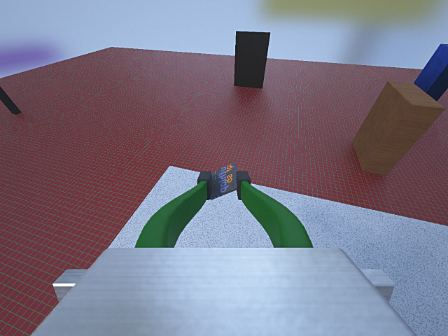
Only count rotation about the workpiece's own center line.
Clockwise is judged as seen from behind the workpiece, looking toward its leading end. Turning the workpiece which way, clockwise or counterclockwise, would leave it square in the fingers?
clockwise
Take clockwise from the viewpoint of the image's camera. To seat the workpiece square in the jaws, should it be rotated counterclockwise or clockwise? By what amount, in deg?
clockwise, 29.8 degrees
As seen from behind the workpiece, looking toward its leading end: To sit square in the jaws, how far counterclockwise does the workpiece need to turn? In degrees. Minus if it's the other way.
-29.8
